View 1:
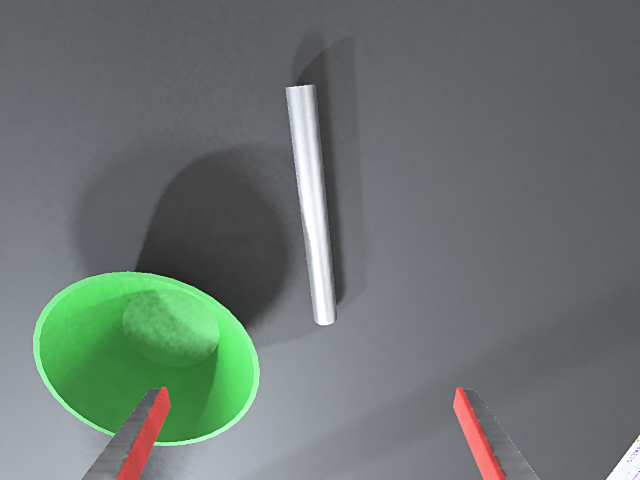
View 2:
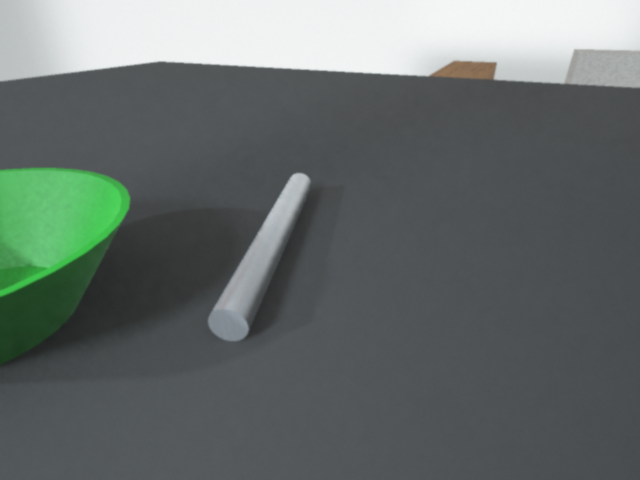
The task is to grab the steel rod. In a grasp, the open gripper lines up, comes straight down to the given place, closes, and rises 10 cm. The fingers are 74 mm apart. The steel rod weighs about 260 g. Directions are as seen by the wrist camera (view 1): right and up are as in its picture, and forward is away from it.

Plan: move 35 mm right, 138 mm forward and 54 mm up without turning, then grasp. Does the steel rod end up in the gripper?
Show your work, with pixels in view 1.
Open fingertips: (313, 217) and (431, 218)
Their height above the table: 10 mm
Way in: a finger hits the steel rod at (313, 215).
Answer: No.

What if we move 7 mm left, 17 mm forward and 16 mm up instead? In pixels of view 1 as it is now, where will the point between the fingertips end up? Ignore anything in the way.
(292, 320)

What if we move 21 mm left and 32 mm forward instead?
(255, 357)
